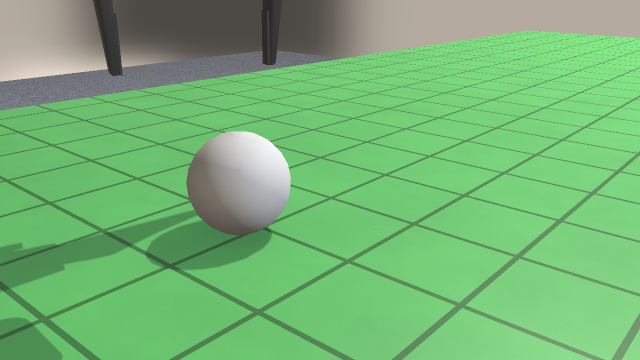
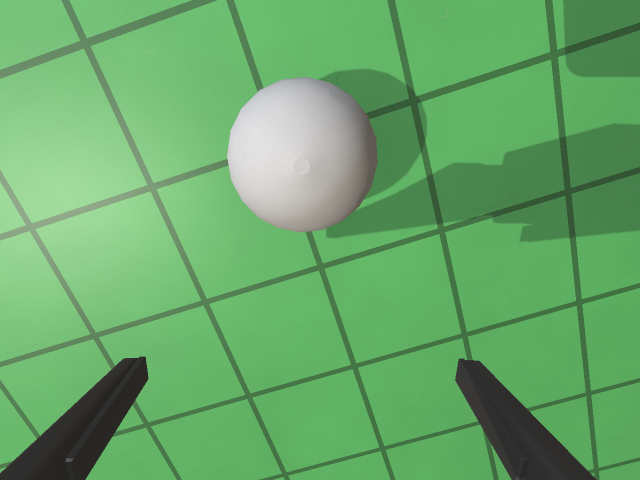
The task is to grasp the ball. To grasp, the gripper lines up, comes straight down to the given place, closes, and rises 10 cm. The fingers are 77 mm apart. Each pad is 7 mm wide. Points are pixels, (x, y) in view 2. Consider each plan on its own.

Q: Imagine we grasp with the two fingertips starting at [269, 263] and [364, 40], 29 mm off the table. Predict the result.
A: It's held firmly, and lifts cleanly.

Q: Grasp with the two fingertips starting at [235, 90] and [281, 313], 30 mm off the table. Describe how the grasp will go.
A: A finger catches its edge, and pushes it aside.

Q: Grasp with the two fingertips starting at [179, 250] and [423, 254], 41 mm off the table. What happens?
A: The fingers miss it, and close on air.

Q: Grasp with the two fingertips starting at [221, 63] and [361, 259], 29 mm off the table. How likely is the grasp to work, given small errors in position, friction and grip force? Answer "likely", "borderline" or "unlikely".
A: likely

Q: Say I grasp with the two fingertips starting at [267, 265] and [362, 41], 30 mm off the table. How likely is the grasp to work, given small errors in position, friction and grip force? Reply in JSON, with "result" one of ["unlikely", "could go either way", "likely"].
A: {"result": "likely"}
